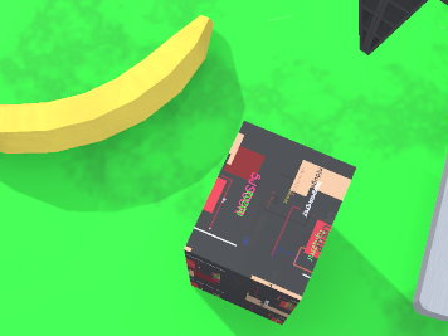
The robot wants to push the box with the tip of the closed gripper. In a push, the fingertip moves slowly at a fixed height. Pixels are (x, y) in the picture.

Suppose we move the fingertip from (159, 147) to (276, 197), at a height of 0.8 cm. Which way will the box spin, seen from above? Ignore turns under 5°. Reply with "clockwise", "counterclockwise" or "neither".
clockwise
